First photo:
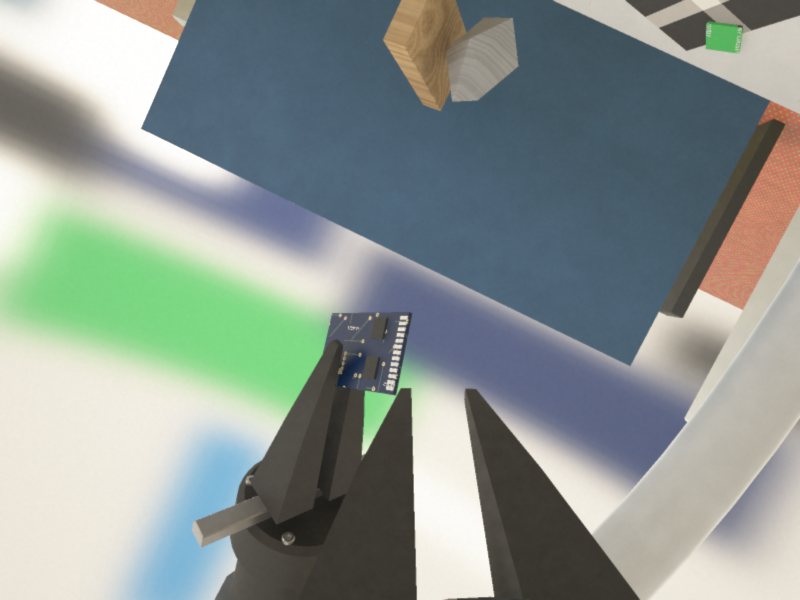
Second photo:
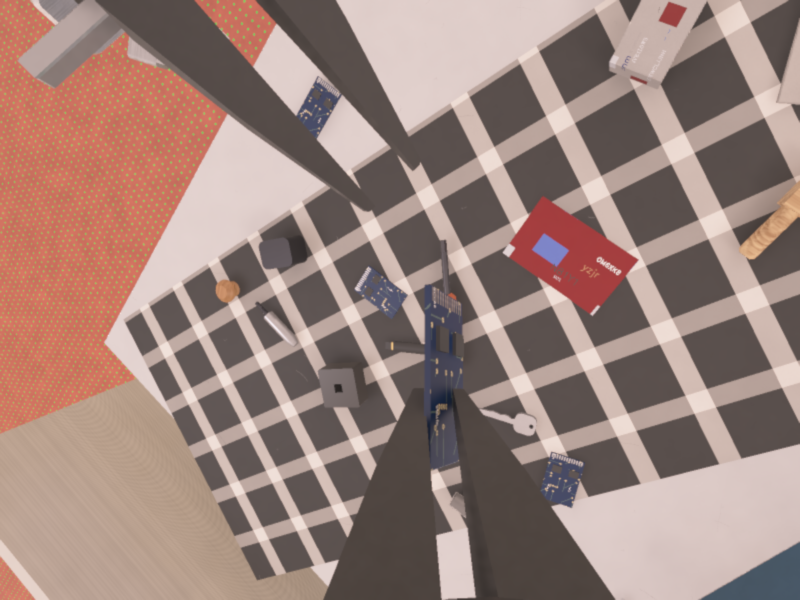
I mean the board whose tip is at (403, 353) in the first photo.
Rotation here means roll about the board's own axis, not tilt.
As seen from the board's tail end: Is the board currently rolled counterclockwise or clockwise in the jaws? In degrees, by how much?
23° counterclockwise

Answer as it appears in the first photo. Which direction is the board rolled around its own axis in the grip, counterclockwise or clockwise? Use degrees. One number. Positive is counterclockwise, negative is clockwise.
-23

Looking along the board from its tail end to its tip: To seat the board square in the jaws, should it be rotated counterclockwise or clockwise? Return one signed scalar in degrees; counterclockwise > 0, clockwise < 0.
-23

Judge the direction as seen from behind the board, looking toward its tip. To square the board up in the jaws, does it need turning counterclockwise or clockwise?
Clockwise
